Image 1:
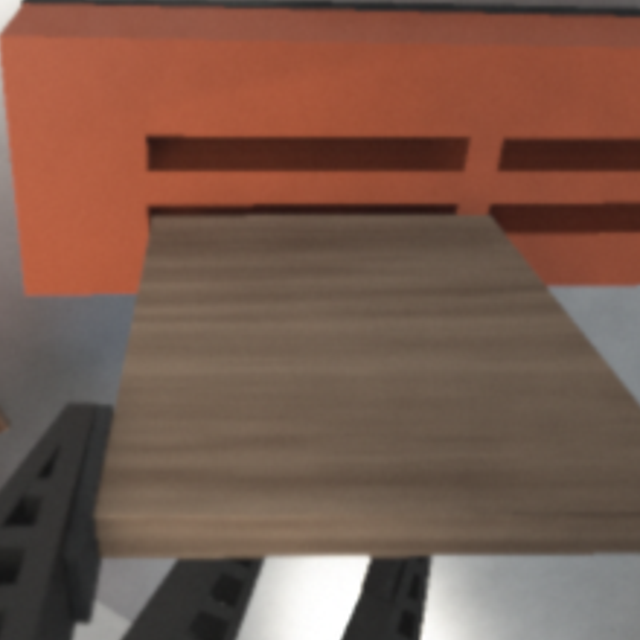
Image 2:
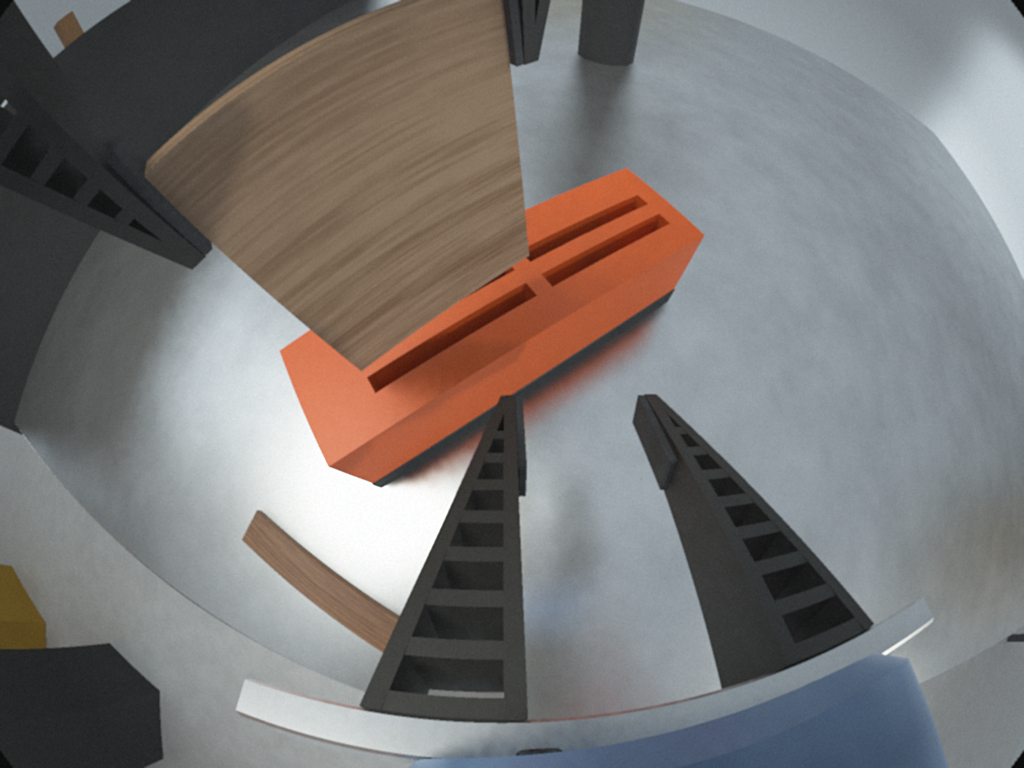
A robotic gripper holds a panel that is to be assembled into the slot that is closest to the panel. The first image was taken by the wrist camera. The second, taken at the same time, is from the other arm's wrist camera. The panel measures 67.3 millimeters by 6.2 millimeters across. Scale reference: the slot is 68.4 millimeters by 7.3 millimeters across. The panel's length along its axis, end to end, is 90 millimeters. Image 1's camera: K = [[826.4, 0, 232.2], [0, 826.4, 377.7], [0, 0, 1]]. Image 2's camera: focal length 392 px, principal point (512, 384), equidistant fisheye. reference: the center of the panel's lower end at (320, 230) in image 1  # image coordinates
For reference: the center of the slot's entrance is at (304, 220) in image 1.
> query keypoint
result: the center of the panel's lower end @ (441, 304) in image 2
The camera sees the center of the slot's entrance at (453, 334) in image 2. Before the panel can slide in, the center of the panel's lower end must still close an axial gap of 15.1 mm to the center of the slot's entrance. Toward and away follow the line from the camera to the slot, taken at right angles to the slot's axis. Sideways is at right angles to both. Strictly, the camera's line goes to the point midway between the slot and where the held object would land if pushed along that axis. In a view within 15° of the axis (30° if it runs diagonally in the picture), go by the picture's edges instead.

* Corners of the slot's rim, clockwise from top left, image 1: (147, 204), (458, 203), (452, 234), (148, 237)
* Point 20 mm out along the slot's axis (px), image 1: (323, 256)
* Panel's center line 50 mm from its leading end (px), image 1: (355, 353)
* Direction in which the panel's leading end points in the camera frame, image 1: [-0.01, -0.52, 0.85]
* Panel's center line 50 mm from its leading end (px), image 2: (388, 197)
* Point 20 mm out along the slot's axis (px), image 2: (443, 304)
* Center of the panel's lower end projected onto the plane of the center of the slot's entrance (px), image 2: (448, 327)
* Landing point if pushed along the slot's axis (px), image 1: (306, 204)
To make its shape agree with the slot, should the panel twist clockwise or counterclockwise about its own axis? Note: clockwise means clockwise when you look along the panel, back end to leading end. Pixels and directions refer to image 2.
Clockwise
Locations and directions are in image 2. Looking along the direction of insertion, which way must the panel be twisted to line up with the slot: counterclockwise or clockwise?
clockwise
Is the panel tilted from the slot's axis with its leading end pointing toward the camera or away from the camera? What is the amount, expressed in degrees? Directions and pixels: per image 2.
Away, 1 degree
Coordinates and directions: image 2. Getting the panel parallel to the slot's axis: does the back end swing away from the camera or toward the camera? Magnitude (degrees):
Away, 1 degree
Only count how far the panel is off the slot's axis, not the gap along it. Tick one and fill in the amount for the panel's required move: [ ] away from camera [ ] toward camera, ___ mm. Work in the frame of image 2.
Toward camera, 3.5 mm
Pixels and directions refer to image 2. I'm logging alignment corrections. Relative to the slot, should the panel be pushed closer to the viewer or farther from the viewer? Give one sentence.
It should be pushed closer to the viewer.
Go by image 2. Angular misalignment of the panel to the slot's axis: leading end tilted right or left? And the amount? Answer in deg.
Right, 5 degrees
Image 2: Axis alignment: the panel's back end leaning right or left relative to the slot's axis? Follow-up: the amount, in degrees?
Left, 5 degrees
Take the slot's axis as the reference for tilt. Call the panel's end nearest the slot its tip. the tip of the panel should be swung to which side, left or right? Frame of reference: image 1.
left
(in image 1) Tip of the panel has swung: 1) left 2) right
2
